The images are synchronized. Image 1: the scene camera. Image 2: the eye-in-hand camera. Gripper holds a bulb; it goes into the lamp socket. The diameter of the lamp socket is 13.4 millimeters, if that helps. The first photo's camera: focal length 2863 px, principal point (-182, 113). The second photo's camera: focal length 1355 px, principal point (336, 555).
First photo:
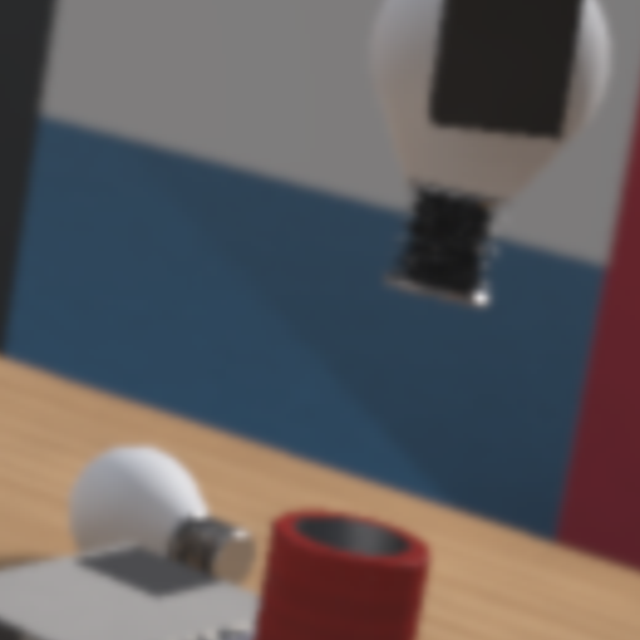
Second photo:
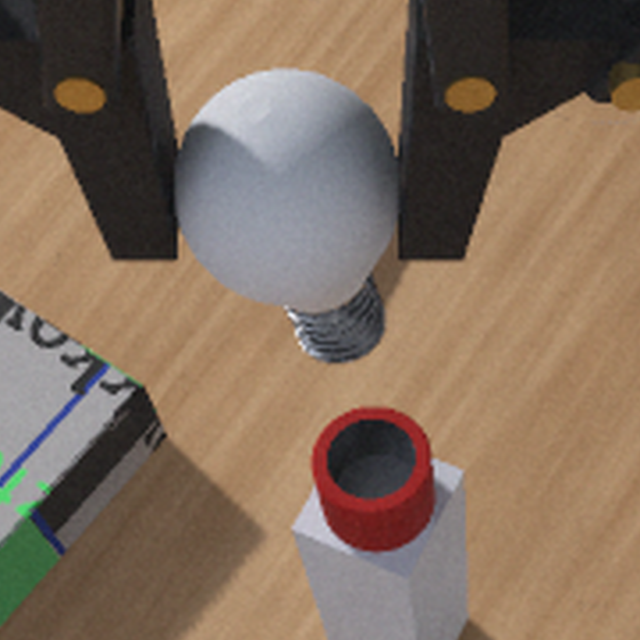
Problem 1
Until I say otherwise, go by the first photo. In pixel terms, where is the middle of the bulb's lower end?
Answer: (434, 293)
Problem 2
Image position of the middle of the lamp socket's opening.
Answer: (352, 535)
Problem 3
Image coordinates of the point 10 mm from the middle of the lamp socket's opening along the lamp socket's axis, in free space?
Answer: (366, 451)
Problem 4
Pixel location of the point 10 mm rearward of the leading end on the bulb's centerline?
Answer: (454, 206)
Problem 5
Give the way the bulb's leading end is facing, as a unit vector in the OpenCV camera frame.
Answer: [-0.21, 0.98, 0.04]
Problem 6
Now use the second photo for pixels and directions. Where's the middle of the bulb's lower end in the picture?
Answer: (344, 328)
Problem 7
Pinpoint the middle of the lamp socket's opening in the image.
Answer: (371, 458)
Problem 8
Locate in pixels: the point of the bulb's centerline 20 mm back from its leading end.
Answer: (304, 230)
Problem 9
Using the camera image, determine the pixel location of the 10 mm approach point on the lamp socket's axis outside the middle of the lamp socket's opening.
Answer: (365, 426)
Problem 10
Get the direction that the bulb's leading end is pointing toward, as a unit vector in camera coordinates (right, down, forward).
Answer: [0.24, 0.43, 0.87]
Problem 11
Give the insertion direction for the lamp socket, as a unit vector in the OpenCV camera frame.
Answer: [0.10, 0.38, 0.92]
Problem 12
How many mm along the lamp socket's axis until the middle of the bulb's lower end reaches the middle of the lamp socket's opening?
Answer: 28.9 mm
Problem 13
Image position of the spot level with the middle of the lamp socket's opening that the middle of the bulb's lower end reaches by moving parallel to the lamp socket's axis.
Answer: (362, 432)
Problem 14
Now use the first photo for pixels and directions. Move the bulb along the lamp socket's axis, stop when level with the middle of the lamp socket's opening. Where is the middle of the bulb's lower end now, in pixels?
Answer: (391, 538)
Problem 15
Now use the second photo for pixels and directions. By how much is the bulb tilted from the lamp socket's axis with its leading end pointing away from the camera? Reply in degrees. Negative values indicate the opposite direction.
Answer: -5
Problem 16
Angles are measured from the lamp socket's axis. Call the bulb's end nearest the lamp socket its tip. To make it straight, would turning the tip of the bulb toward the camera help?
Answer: No
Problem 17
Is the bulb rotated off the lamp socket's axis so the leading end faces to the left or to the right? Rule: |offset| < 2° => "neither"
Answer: Right
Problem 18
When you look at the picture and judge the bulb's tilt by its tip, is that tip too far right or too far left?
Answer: The tip is too far right.
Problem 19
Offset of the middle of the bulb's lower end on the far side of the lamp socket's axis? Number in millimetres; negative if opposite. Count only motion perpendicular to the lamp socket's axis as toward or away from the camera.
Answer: 4.6
